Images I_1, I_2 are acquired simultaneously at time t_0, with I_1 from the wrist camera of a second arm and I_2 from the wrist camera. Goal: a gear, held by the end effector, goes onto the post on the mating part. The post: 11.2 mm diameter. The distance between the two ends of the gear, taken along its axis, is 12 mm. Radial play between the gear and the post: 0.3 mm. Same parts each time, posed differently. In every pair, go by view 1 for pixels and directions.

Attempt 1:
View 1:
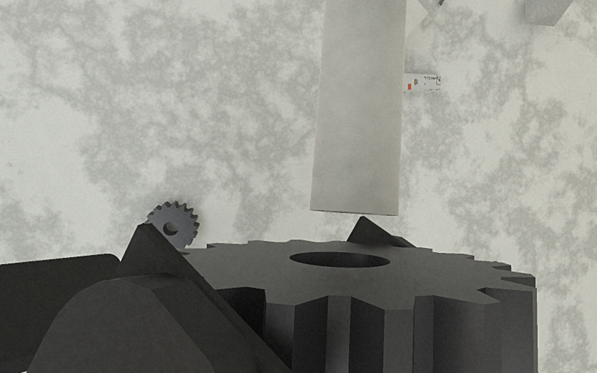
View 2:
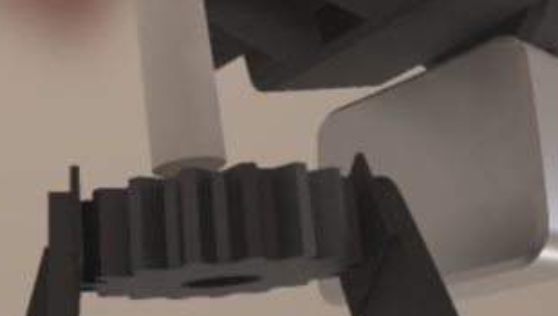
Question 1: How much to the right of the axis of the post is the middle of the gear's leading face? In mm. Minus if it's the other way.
-1.4
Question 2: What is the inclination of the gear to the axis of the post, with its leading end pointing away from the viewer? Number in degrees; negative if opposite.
-3
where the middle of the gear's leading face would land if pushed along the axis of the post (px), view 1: x=342, y=211

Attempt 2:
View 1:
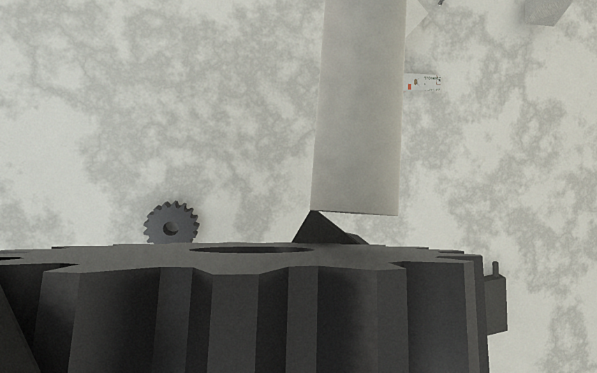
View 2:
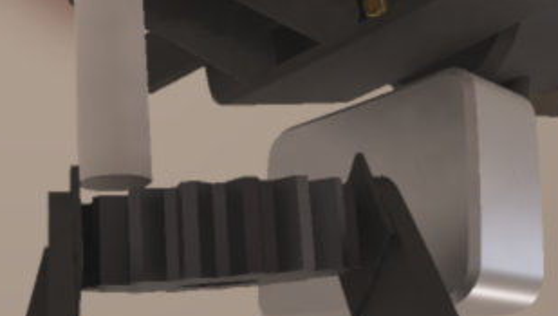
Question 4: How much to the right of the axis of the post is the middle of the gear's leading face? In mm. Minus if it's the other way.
-10.4
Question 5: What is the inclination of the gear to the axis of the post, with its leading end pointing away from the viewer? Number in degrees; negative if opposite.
2
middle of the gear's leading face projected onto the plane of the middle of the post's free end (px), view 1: x=258, y=204
